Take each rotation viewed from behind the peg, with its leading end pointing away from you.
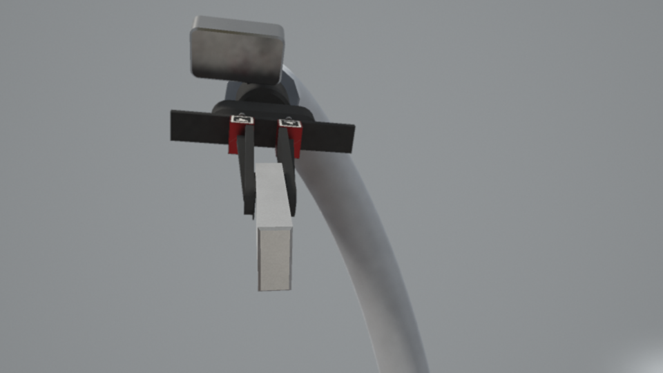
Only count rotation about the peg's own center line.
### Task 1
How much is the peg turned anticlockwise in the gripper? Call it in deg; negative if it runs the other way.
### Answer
-4
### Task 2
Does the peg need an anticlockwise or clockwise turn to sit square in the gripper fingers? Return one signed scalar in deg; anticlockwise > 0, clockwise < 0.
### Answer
4
